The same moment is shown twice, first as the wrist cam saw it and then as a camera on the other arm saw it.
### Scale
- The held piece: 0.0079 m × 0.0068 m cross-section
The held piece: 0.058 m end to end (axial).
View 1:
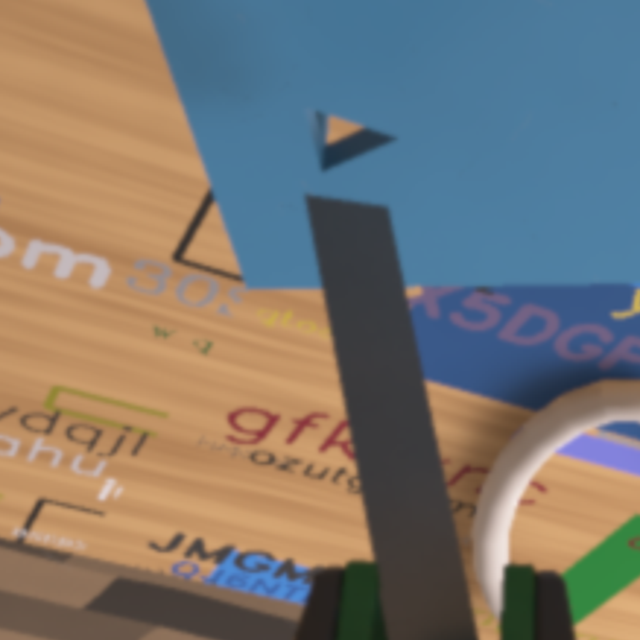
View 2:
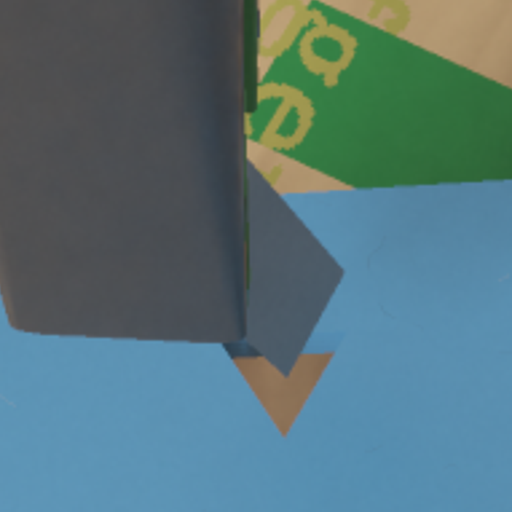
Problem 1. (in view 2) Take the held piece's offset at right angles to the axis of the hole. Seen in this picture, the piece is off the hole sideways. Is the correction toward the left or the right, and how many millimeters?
Toward the left, 1.5 mm
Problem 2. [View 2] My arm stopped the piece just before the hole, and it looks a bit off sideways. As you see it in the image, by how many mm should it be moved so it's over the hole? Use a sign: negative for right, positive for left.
+1.5 mm
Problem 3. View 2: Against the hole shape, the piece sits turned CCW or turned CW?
CW
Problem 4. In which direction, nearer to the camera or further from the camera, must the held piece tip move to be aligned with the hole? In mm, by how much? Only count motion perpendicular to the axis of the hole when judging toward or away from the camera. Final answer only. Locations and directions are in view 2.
further, 1.0 mm
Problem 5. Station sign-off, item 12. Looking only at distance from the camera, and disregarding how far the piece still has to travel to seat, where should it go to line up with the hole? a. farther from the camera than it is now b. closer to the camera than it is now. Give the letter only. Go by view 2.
a
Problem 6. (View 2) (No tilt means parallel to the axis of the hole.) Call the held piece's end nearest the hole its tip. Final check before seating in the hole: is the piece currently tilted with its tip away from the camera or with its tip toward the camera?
It is tilted with its tip 10.9° away from the camera.
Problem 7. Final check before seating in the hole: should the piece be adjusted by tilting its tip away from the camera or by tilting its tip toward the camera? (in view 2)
It should be adjusted by tilting its tip 10.9° toward the camera.
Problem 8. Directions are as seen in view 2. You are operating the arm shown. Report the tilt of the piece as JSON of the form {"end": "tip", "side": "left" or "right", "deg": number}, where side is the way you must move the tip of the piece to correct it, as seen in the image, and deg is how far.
{"end": "tip", "side": "left", "deg": 8.2}
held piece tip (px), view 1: (336, 215)
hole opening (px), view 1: (341, 139)
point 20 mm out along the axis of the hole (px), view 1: (325, 328)
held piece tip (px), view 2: (286, 309)
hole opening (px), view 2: (283, 369)
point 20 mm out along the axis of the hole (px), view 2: (231, 227)
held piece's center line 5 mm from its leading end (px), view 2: (267, 290)
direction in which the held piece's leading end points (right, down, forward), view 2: [0.10, 0.05, 0.99]
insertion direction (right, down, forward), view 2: [0.03, 0.27, 0.96]
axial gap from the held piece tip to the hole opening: 9.6 mm
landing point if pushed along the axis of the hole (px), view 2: (308, 374)
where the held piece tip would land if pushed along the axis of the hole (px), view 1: (343, 126)
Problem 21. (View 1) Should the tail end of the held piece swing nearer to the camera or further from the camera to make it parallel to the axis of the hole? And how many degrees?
nearer, 1.9 deg
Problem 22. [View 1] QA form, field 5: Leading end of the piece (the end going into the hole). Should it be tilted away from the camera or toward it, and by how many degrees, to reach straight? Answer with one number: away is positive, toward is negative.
1.9°
